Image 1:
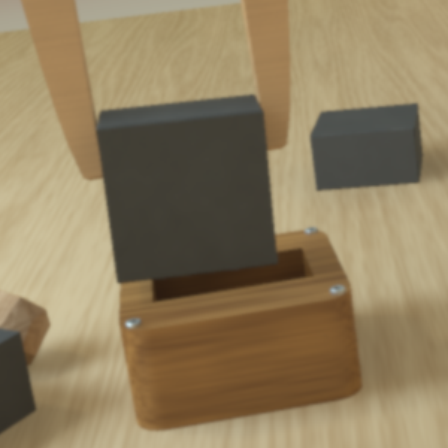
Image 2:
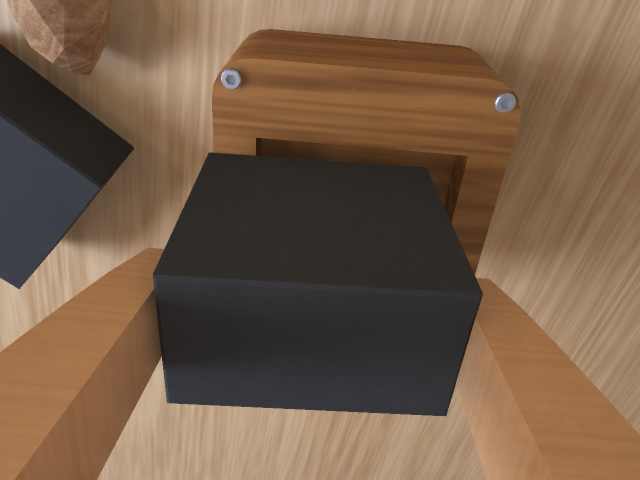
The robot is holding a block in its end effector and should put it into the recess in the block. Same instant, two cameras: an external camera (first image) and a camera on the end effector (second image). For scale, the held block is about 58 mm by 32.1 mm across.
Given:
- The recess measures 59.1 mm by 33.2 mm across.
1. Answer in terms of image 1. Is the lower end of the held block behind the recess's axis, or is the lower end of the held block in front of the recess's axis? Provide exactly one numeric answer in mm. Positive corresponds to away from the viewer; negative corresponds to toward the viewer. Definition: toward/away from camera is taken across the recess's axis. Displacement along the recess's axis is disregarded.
-1.0
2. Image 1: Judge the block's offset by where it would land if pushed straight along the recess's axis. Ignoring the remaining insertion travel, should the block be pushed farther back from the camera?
Yes.
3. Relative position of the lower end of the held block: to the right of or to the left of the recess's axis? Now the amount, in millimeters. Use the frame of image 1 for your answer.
11.8 mm left
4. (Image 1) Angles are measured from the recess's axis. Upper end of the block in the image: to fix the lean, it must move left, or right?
left
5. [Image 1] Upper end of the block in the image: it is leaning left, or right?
right
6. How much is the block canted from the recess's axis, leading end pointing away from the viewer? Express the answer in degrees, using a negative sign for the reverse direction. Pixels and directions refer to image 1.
-1
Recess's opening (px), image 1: x=230, y=274
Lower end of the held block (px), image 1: x=196, y=260
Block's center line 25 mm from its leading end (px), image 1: x=188, y=196
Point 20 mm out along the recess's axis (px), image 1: x=222, y=223
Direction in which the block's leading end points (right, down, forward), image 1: [0.08, 0.96, 0.27]
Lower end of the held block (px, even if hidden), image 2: x=314, y=211
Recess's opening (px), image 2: x=355, y=199
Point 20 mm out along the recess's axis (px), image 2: x=357, y=235
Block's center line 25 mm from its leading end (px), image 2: x=314, y=260
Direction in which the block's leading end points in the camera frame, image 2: [-0.01, -0.53, 0.85]
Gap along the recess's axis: 7.7 mm
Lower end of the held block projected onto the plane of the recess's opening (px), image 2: x=315, y=199
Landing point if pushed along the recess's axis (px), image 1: x=199, y=279
